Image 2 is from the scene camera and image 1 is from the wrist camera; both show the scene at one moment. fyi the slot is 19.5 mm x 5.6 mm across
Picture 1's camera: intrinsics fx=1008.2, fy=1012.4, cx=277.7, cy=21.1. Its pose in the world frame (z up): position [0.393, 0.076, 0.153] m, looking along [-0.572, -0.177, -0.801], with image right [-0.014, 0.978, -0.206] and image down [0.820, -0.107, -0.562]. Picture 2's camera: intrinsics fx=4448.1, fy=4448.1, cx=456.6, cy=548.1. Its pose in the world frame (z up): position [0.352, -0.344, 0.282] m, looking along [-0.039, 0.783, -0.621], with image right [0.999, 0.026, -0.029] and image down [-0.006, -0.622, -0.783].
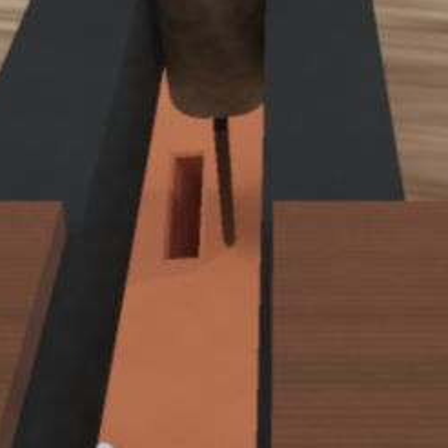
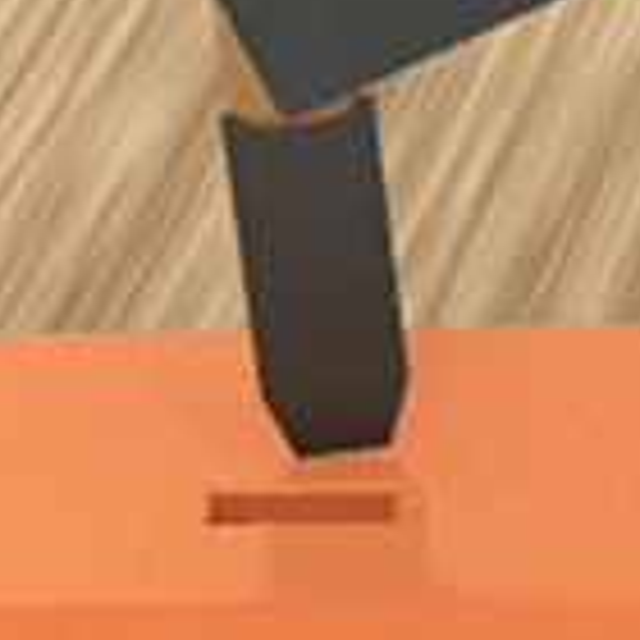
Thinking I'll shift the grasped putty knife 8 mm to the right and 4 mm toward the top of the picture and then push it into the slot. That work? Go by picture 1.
No. That move goes the wrong way. Swing the grasped putty knife's tail end 12° to the left and 5° toward the bottom of the picture, pivoting on its tip. Roll it 5° clockwise, as seen from its tail end. Shift the grasped putty knife 8 mm to the left and 4 mm toward the top of the picture. Then slide it straight in.

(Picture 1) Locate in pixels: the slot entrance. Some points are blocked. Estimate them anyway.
(185, 204)

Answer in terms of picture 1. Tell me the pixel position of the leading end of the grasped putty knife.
(228, 220)

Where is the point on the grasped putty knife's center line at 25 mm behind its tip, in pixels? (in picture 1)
(222, 140)

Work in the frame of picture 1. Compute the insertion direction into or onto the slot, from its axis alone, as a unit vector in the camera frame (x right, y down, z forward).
[0.21, 0.56, 0.80]

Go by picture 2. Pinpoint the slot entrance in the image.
(302, 503)

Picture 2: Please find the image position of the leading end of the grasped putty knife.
(343, 451)

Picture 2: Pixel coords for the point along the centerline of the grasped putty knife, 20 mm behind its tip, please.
(320, 279)

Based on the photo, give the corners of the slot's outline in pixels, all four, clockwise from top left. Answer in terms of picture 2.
(211, 488), (395, 485), (394, 518), (208, 521)

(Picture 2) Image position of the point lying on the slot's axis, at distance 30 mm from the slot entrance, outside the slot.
(287, 269)

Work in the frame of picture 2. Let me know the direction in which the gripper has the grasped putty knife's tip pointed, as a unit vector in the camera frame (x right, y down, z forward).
[0.11, 0.89, 0.44]

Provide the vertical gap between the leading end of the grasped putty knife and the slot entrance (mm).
1

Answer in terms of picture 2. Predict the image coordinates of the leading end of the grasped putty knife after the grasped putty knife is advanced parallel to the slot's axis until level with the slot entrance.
(343, 455)

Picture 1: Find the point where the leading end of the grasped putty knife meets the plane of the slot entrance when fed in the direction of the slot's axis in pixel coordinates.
(229, 221)
